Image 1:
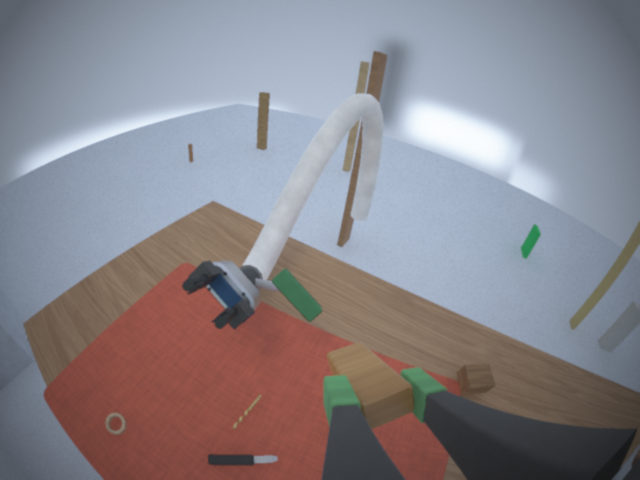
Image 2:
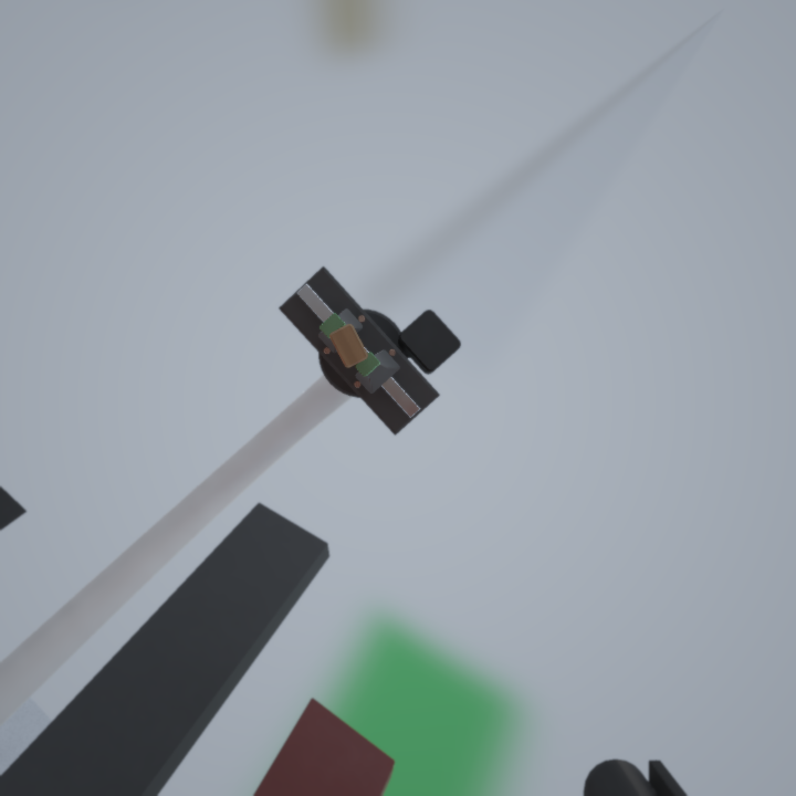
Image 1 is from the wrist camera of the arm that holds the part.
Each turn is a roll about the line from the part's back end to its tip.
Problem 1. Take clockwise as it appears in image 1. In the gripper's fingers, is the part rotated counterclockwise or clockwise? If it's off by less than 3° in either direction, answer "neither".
counterclockwise
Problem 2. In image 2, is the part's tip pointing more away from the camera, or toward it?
toward
